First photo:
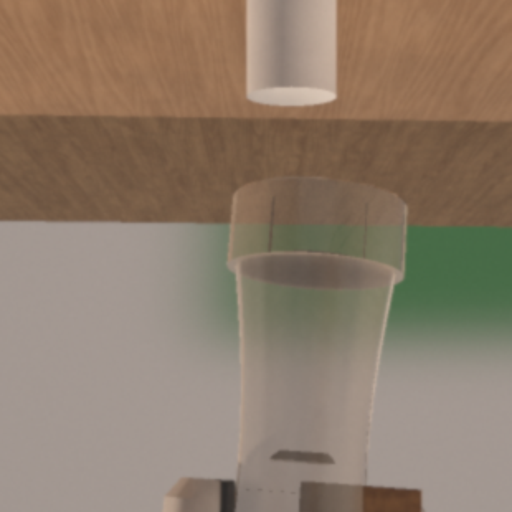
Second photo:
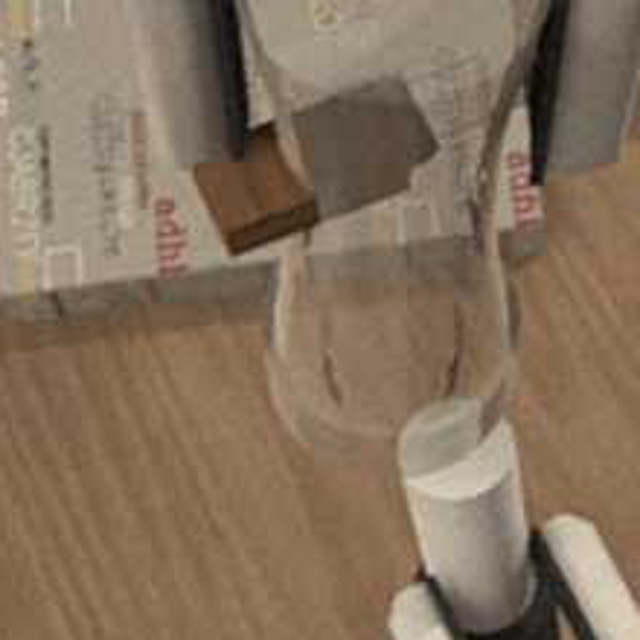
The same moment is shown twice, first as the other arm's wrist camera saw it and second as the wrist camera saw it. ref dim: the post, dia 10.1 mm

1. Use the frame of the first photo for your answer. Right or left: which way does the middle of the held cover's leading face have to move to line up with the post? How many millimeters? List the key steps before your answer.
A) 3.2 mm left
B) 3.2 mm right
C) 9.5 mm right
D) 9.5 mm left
Leading end at (319, 202), post at (291, 96)
Gap along the axis ≈ 11.6 mm
Pushed straight on, it lands at (319, 101)
Its miss has a component of 28.3 px right
Scale that way ≈ 8.83 px/mm
Offset = 28.3 / 8.83 = 3.2 mm
Answer: A
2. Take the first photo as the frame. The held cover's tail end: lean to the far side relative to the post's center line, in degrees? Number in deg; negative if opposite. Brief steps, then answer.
If it were straight, the held cover would be seen about 84° from end-on
It's seen about 74° from end-on
Its tail end leans 84 - 74 = 10° to the near side, so its leading end points to the far side
Answer: -10
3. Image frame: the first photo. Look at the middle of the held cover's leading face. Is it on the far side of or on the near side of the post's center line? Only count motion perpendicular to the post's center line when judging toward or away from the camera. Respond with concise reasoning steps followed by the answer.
The first photo: leading end at (319, 202), post at (291, 96)
The second photo: leading end at (391, 367), post at (455, 448)
Let g be the gap along the axis, d the offset away from the first photo's camera, and s the offset to the right in the first photo
s ≈ 3.2 mm
In the first photo it looks 11.9 mm out along the axis: 0.98 g + 0.2 d = 11.9
In the second photo it looks 7.4 mm out along the axis: 0.52 g + 0.82 d - 0.25 s = 7.4
Solving: g = 11.6 mm, d = 2.6 mm
Answer: Far side
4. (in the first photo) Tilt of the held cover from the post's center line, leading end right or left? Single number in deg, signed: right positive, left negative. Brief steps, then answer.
Leading end at (319, 202)
30 mm back along its center line: (302, 472)
If it were straight, that would be at (320, 469)
The difference has a component of 18.6 px left
At about 9.17 px/mm, that's 18.6 / 9.17 = 2.0 mm
Its tail end leans asin(2.0 / 30) = 4° that way, so its leading end points right
Answer: 4
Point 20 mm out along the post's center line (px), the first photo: (291, 275)
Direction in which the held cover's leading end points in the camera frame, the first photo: [0.07, -0.97, 0.24]
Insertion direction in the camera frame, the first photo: [0.00, -1.00, 0.07]
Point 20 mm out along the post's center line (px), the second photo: (428, 312)
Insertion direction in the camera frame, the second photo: [0.13, 0.40, 0.91]
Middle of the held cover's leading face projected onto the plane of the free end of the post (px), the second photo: (409, 442)
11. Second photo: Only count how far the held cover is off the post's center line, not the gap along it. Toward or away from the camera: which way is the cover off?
Away from the camera
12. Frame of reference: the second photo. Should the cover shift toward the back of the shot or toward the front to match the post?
Toward the front
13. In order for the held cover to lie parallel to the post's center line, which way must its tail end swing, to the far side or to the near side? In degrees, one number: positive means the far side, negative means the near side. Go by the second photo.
9
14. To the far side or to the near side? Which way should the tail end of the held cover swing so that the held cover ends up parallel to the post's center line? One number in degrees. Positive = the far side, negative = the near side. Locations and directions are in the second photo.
9
